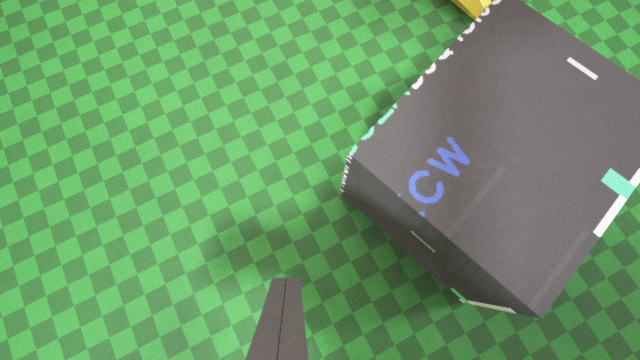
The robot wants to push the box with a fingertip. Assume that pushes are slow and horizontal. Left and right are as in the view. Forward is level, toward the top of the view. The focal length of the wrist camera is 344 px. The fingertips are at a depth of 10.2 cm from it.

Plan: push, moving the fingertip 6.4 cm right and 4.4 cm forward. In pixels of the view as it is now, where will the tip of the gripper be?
(484, 155)

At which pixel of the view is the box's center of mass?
(481, 159)

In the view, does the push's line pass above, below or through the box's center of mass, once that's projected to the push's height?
Through it

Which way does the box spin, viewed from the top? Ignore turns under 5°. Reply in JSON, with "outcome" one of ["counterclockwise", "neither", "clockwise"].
{"outcome": "neither"}

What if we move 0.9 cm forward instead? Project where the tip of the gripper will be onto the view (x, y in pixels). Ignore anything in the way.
(289, 264)

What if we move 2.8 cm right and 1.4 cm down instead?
(376, 293)
